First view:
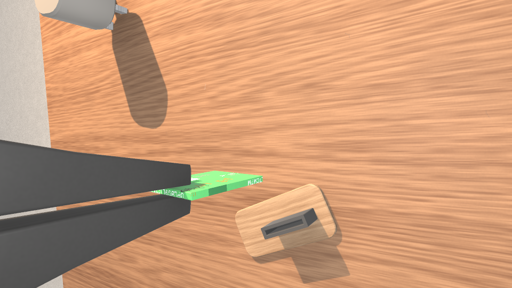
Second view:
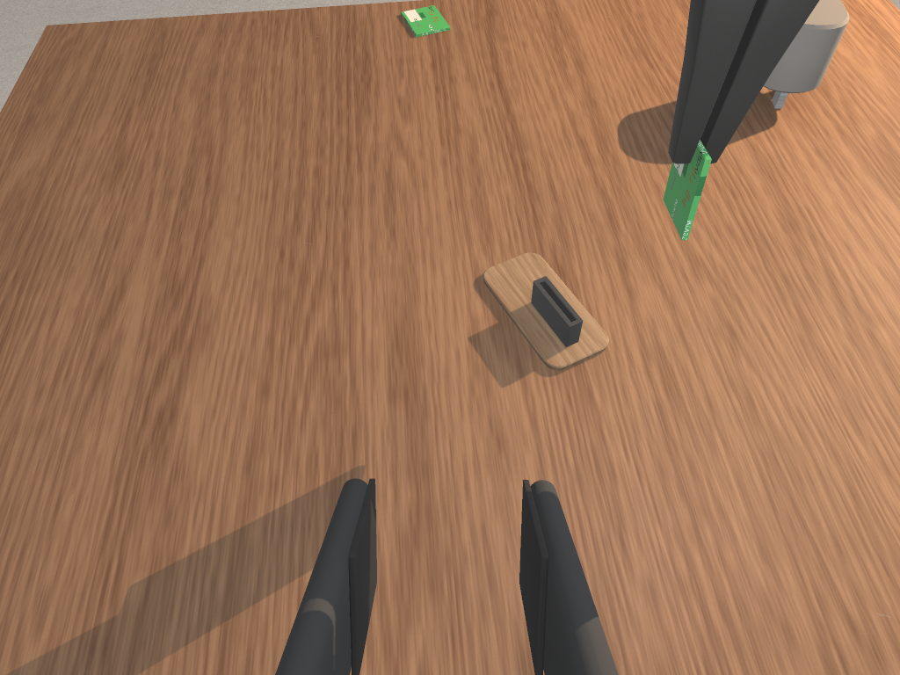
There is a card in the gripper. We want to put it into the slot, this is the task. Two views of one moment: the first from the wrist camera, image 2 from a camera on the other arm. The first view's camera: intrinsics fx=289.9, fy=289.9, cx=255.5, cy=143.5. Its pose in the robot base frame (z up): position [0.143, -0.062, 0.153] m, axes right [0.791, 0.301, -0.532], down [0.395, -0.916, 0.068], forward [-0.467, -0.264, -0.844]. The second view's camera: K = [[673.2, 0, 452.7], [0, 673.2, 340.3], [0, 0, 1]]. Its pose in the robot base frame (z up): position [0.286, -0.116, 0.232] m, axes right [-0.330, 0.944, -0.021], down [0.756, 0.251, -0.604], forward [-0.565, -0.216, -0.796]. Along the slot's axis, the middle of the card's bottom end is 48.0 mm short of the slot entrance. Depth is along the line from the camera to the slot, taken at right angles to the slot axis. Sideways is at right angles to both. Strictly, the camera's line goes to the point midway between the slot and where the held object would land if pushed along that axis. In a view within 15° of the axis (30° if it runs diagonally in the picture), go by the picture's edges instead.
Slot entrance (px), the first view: [283, 227]
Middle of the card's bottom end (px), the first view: [237, 175]
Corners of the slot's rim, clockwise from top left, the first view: [264, 231], [301, 219], [303, 224], [266, 235]
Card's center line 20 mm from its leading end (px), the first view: [196, 184]
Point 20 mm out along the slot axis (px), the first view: [264, 240]
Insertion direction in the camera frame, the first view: [0.53, -0.07, 0.84]
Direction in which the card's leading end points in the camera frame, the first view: [0.62, -0.06, 0.79]
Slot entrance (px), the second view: [557, 300]
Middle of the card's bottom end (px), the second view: [674, 219]
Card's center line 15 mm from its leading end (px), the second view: [684, 183]
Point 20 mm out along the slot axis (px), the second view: [562, 267]
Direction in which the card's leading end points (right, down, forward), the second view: [0.02, 0.68, 0.73]
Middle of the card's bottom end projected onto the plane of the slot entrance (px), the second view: [646, 306]
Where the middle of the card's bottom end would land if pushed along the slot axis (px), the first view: [291, 160]

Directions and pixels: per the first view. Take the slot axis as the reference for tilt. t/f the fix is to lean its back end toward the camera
true

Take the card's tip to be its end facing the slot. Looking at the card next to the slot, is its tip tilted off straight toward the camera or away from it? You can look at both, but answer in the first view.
Its tip is tilted off toward the camera.

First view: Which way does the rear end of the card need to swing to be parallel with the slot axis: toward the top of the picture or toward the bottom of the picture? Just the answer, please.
Down

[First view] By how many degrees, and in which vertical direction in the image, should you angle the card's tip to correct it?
3.3° up

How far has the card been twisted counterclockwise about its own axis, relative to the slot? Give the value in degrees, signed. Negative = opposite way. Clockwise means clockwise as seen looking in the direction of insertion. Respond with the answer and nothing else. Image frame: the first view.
-24.2

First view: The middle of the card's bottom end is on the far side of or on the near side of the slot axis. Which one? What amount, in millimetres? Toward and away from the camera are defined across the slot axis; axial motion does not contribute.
22.6 mm to the near side

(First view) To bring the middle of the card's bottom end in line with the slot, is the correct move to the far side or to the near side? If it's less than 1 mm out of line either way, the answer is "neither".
Far side
